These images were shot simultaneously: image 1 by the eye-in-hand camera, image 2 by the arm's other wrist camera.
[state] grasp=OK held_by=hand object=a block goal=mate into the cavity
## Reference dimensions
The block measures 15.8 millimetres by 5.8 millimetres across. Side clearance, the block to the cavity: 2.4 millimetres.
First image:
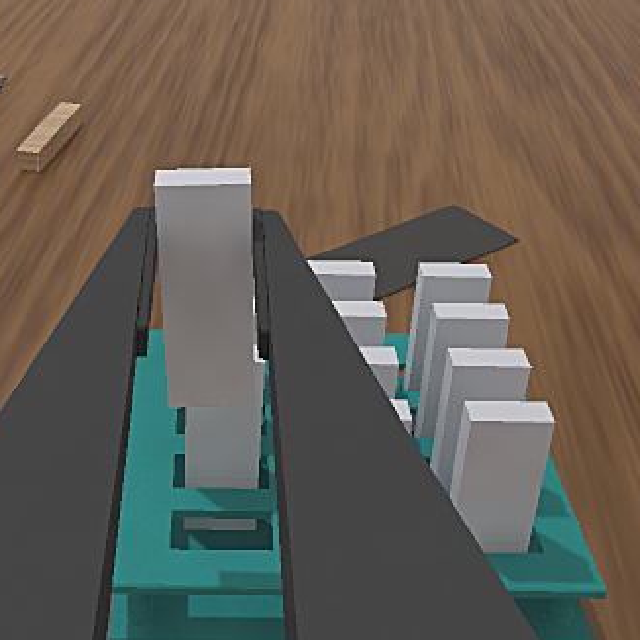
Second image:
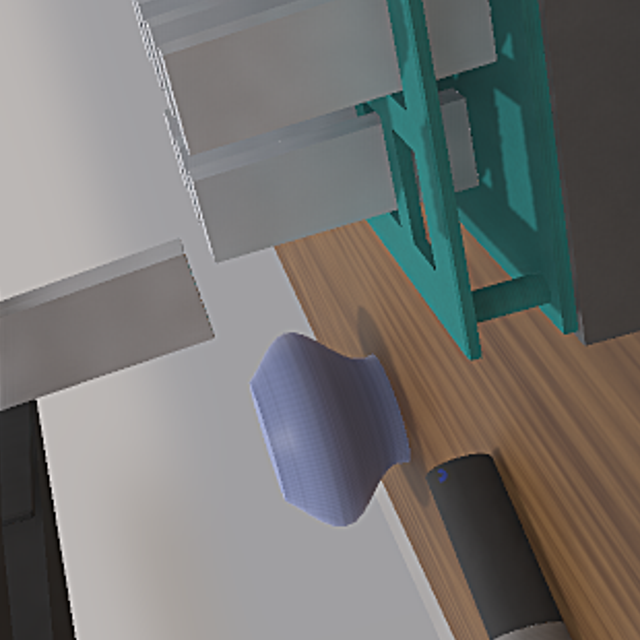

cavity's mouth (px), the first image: (221, 529)
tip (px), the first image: (212, 396)
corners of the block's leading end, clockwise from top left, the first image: (169, 388), (254, 385), (255, 405), (168, 408)
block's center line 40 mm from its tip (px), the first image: (204, 205)
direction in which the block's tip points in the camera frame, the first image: [0.02, 0.90, 0.44]
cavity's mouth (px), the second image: (414, 199)
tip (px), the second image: (197, 288)
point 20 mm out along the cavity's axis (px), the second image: (287, 237)
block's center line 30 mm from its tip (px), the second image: (19, 349)
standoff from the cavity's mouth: 35.6 mm
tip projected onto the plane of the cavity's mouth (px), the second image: (422, 221)
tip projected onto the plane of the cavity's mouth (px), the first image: (207, 539)
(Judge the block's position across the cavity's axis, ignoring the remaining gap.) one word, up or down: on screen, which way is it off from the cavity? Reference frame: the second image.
down
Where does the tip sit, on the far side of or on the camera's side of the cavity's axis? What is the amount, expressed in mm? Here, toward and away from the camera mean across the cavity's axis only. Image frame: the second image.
camera's side, 1.0 mm
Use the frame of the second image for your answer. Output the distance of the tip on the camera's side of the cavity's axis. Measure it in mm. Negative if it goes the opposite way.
+1.0
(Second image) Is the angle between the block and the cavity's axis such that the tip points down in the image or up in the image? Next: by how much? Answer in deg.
up, 2.7 deg
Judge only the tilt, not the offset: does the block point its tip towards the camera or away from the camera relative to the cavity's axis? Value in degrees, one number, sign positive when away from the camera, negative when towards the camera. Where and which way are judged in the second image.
-1.8
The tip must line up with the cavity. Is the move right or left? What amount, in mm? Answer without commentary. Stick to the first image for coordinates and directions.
right, 2.7 mm
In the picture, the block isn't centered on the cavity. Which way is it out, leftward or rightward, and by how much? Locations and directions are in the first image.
Leftward, 2.7 mm
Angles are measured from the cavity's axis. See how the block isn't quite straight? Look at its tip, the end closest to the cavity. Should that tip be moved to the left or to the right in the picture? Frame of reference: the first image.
Left
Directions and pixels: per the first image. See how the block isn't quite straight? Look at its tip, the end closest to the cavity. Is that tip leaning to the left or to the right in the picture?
Right
